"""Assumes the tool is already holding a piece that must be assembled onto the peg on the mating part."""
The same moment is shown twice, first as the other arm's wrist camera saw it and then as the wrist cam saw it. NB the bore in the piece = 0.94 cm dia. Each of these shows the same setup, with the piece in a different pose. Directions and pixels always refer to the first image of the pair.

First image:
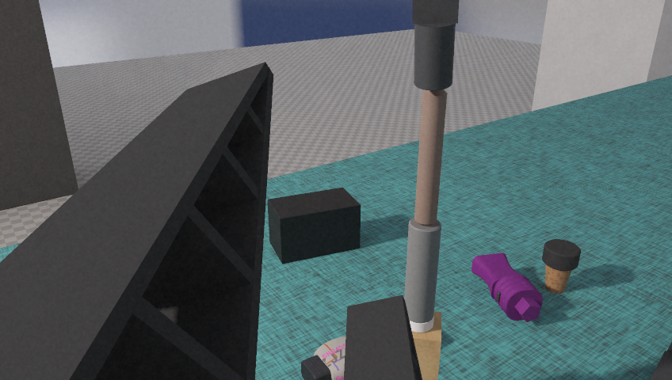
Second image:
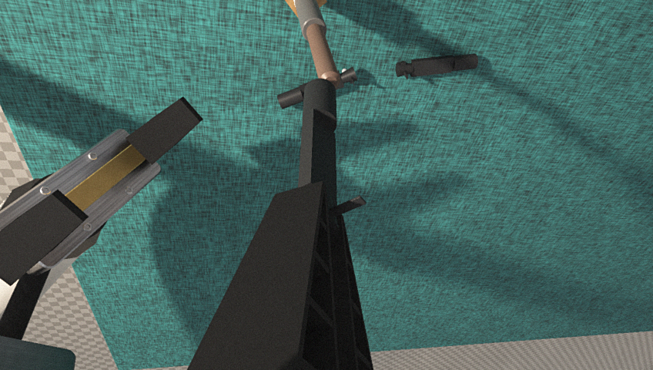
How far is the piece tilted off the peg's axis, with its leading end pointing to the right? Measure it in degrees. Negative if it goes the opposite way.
2

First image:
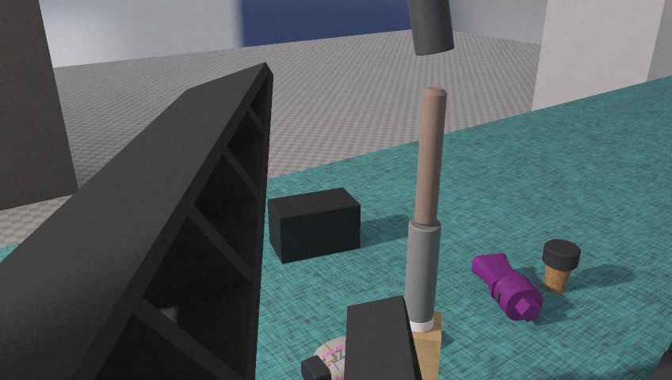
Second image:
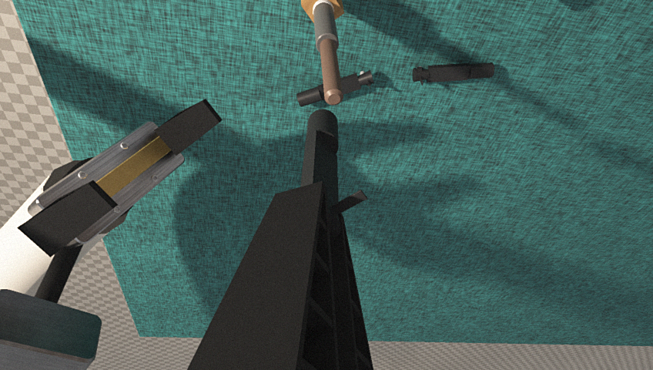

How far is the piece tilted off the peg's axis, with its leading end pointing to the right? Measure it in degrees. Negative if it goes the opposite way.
12

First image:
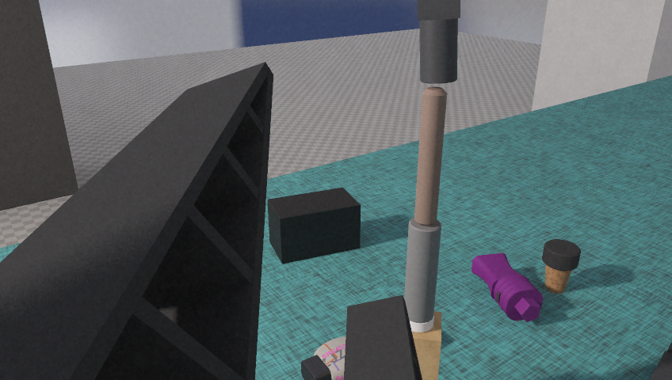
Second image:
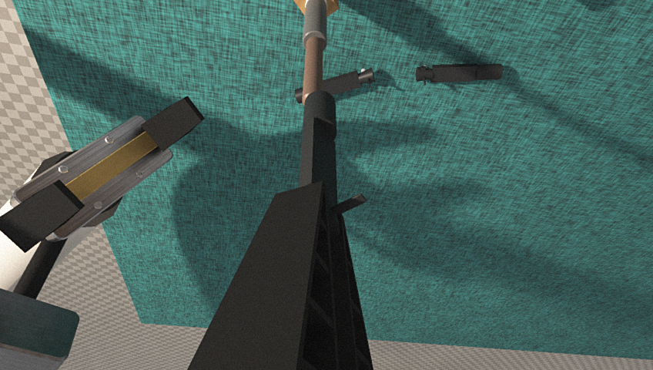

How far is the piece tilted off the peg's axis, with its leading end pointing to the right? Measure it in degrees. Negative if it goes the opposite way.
4

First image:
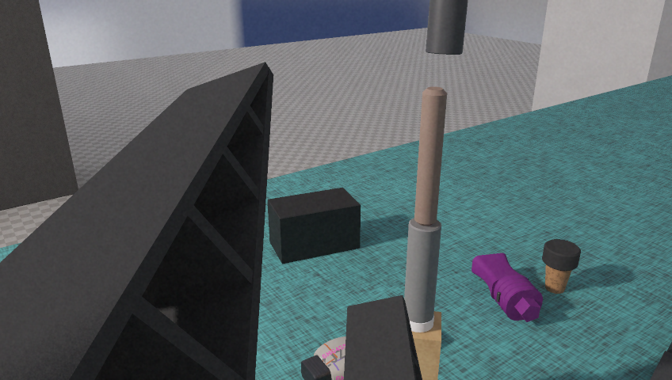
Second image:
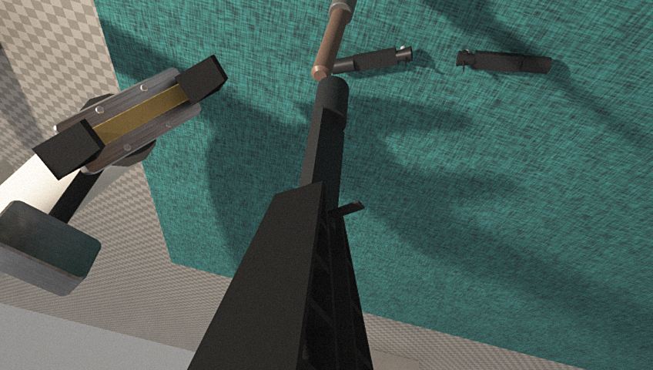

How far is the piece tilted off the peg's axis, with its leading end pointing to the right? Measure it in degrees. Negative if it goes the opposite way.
-1

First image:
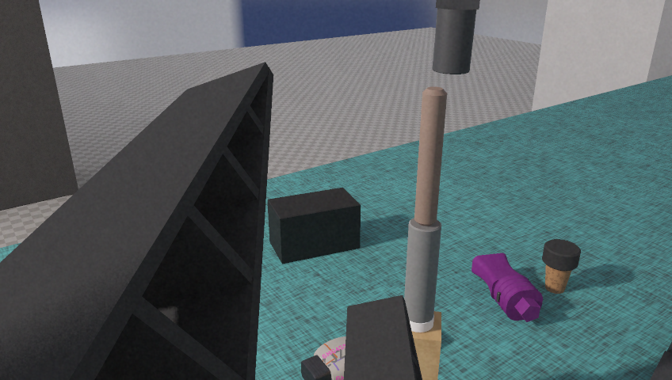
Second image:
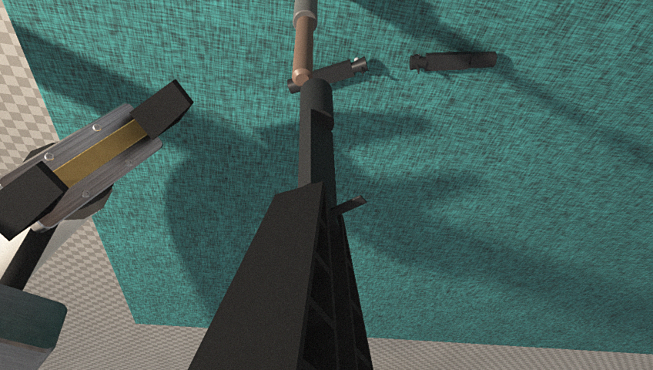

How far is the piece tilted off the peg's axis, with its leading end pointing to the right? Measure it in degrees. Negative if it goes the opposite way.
-1

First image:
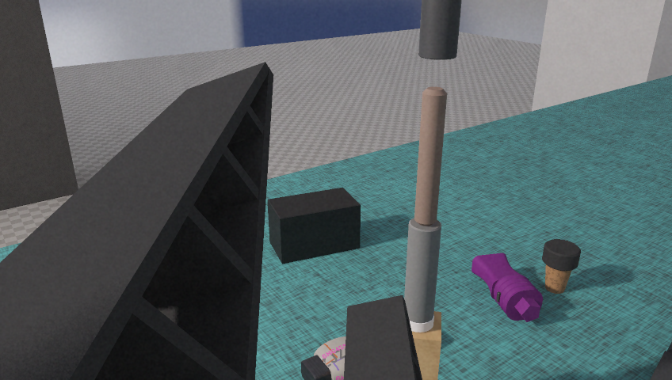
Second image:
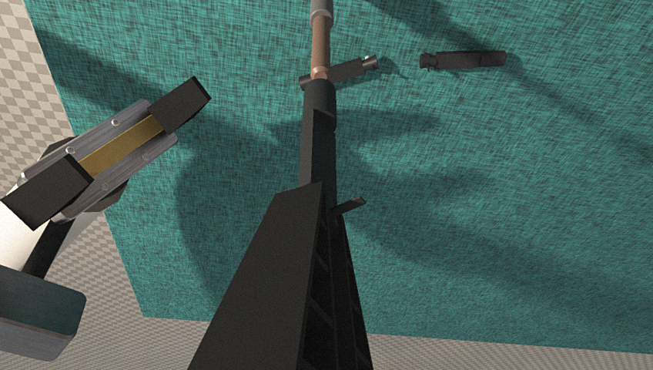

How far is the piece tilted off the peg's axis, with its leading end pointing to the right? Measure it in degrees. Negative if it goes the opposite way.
0
